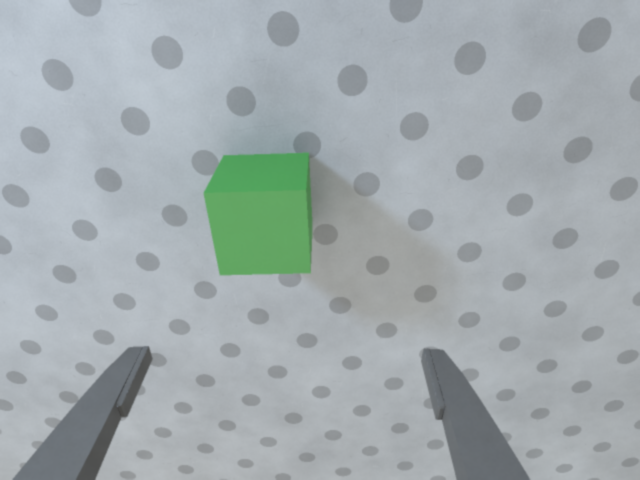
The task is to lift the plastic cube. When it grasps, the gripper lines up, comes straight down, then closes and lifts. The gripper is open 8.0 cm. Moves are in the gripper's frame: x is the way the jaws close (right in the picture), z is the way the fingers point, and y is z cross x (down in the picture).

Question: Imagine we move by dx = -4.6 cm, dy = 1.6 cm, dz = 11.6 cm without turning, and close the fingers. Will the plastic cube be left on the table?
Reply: Yes.
